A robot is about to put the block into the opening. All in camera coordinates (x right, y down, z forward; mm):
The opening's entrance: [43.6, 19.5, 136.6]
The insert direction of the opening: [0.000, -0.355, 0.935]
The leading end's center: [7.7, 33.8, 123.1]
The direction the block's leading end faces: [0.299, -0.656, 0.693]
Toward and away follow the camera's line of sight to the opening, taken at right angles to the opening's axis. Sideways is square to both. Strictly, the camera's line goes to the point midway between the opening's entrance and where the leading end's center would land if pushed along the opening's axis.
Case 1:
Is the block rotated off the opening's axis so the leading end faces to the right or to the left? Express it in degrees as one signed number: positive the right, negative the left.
24
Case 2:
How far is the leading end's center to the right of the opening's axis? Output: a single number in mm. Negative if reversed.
-36.6
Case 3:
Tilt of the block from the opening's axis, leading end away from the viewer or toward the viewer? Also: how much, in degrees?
toward, 15 degrees
